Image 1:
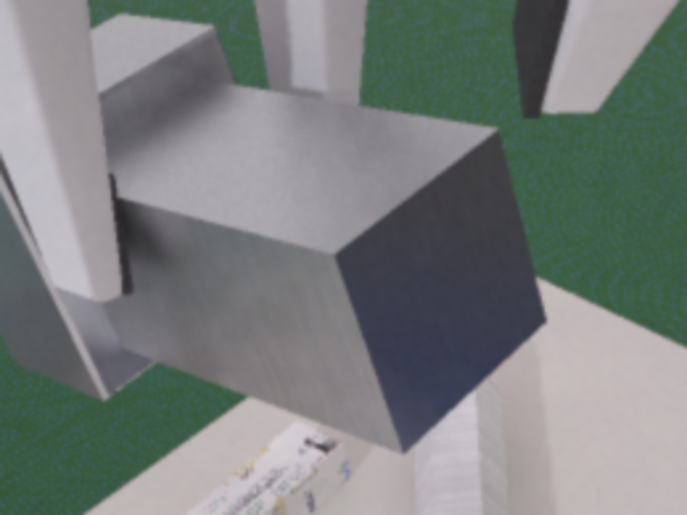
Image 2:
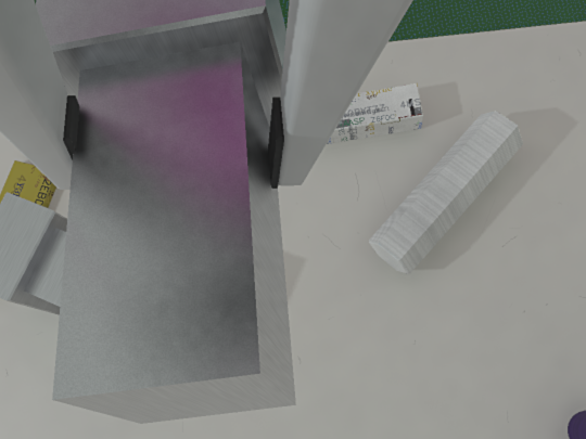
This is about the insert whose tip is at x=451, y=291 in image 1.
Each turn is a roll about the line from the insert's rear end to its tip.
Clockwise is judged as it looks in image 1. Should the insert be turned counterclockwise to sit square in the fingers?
No
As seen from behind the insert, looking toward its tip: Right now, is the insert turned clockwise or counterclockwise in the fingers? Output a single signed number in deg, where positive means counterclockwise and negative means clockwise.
-15
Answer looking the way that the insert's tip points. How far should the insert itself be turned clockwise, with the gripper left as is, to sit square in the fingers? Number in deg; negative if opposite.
-15
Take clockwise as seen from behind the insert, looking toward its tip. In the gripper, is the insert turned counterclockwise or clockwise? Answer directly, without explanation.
Clockwise
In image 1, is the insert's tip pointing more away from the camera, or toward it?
Toward
